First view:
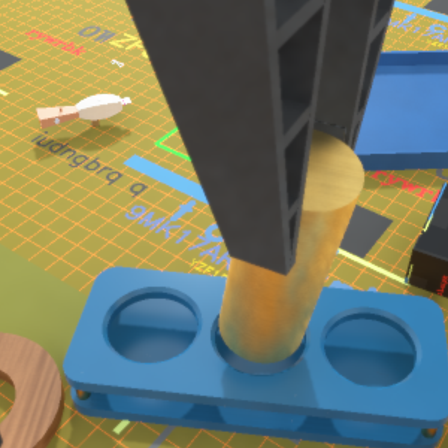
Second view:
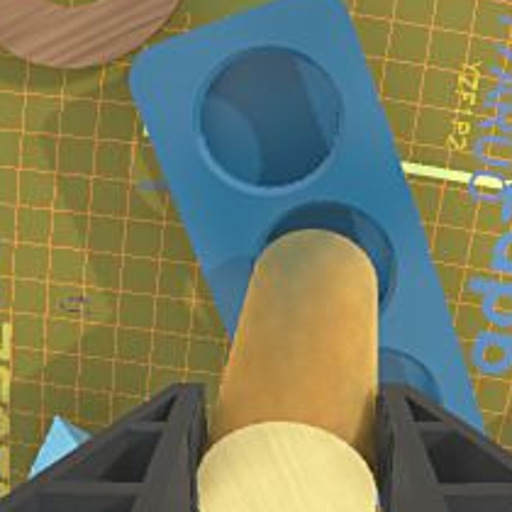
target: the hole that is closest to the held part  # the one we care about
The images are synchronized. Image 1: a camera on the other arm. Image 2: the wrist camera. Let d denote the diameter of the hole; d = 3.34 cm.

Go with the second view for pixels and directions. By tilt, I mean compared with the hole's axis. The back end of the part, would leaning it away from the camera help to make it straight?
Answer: No
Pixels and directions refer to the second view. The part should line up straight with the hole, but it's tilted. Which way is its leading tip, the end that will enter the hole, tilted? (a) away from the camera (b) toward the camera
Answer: b
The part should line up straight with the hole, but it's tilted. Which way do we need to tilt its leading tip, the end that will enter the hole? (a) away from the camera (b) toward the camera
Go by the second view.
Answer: a
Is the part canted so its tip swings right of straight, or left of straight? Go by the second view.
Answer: Right
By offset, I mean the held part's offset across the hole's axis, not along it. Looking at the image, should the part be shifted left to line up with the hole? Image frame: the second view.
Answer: No
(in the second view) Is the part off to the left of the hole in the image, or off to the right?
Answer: It's off to the left.
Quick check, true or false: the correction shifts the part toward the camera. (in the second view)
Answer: True
